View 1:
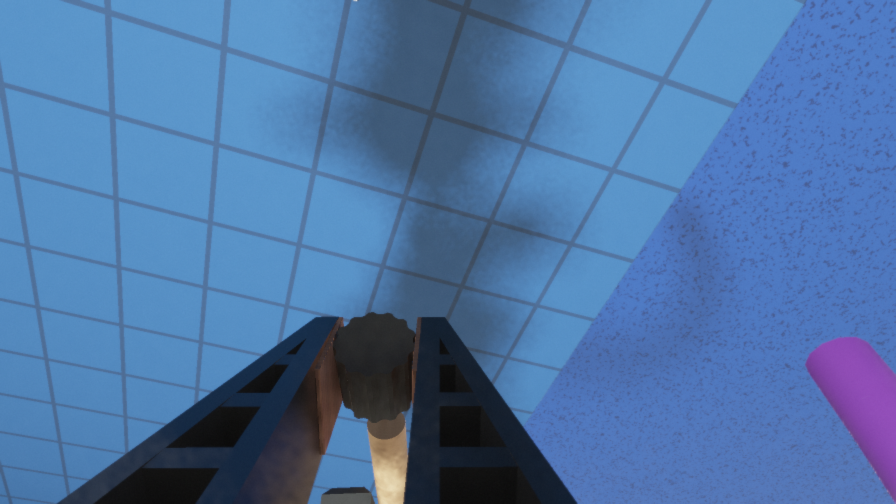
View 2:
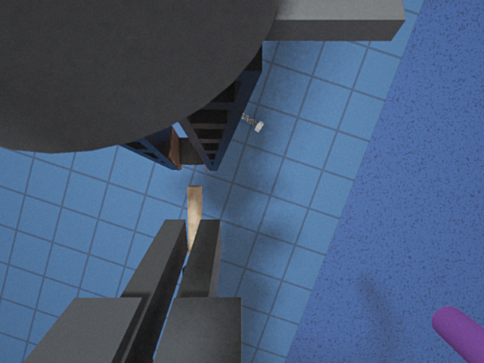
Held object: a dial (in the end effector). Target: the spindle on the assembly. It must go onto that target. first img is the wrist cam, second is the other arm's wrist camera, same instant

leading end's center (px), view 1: (379, 389)
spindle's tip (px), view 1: (386, 422)
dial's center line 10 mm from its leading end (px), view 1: (376, 355)
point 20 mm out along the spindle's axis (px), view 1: (378, 356)
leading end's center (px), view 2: (193, 163)
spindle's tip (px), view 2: (194, 186)
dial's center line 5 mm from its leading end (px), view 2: (193, 154)
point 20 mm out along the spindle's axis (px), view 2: (194, 148)
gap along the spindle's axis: 12.2 mm
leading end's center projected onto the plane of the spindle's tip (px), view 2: (193, 186)
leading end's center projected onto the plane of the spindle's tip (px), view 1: (384, 427)
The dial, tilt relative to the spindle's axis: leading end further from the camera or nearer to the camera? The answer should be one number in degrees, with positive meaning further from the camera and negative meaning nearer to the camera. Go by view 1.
3
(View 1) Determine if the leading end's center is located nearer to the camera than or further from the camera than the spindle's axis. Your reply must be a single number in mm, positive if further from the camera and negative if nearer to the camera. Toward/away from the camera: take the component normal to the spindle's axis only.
-1.2
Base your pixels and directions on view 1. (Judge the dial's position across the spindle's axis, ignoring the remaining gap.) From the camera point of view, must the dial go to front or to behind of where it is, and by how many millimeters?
To behind, 1.2 mm
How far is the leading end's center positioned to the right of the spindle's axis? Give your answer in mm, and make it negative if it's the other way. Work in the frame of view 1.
-0.5
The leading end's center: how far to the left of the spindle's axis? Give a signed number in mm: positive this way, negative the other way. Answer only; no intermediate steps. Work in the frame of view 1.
0.5
